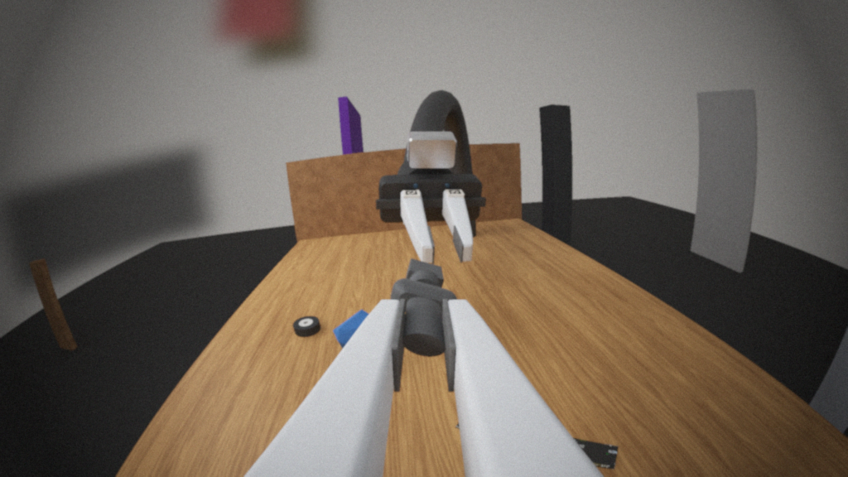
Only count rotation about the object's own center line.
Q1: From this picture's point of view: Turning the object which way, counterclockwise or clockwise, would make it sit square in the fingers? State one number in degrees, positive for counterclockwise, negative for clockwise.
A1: +16
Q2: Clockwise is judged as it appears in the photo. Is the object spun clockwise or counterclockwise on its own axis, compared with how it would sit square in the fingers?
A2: Clockwise
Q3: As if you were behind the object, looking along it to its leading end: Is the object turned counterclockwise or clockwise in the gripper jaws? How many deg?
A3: Clockwise, 16 deg
